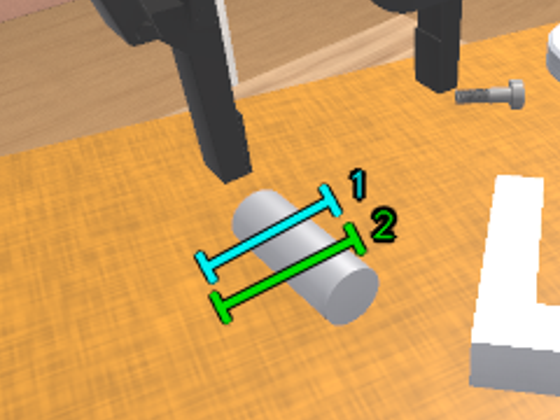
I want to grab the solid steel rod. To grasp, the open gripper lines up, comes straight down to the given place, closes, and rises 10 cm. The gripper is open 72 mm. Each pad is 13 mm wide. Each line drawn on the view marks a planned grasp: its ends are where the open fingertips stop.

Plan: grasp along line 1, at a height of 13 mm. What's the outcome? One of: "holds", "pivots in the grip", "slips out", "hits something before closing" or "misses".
holds
